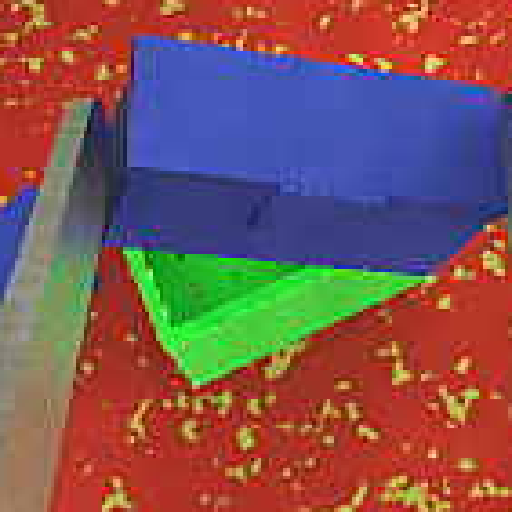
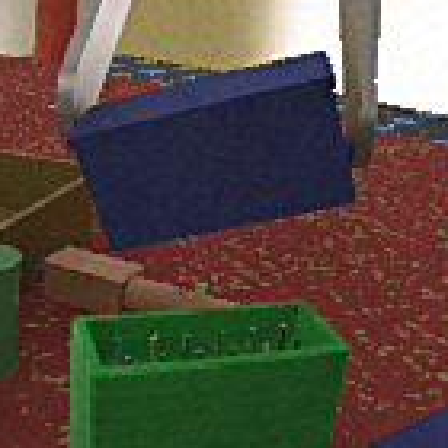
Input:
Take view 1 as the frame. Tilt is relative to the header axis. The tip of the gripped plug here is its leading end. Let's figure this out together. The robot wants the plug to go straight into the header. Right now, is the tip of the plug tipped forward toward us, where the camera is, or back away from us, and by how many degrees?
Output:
Forward toward us, 7 degrees.
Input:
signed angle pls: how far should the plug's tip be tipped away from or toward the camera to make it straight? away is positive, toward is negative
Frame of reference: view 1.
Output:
+7°
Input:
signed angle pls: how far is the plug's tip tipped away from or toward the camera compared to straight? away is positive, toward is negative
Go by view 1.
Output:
-7°
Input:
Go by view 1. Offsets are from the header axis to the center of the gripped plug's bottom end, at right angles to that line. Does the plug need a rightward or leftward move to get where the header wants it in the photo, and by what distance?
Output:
Rightward, 1.7 mm
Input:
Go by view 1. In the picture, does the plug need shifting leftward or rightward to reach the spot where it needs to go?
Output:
It needs shifting rightward.
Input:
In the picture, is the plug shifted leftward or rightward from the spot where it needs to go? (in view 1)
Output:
It's shifted leftward.
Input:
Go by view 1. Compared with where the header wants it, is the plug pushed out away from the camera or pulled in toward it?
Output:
Pulled in
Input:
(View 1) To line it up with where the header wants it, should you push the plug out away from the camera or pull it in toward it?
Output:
Push out
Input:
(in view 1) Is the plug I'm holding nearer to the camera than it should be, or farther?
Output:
It's nearer than it should be.
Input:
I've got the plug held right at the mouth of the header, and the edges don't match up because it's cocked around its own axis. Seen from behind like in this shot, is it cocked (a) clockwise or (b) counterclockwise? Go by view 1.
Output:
a
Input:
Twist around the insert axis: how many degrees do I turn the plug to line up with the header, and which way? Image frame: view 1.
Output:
24°, counterclockwise
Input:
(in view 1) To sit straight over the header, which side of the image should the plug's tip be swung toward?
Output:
Right
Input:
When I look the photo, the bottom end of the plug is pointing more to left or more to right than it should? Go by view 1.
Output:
left
